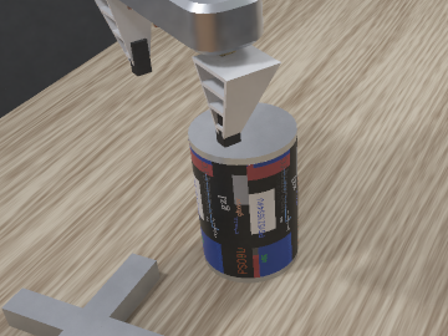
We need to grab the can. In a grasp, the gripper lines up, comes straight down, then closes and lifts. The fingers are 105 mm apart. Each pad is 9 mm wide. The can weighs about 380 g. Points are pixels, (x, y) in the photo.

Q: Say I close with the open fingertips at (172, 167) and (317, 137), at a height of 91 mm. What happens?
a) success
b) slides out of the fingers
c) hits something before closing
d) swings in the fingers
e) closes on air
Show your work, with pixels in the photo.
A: Way in: clear.
The fingers overlap it by 19 mm from their tips.
Width at the pads: 73 mm
Once gripped, the pads press on it head-on.
Weight: about 380 g
Center of mass: (247, 193), 2 mm horizontally from the middle of where it's gripped
The pads can hold that.
Answer: a
